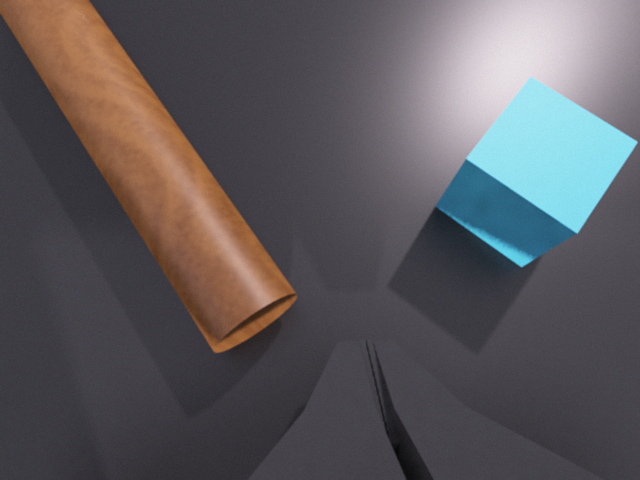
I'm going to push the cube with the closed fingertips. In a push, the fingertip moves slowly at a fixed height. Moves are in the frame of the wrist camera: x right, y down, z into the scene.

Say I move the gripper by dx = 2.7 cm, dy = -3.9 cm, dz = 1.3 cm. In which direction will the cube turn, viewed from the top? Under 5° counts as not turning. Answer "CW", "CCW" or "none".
CW

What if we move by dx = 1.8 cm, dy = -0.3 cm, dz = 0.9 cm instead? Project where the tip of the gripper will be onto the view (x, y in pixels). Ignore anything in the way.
(443, 331)
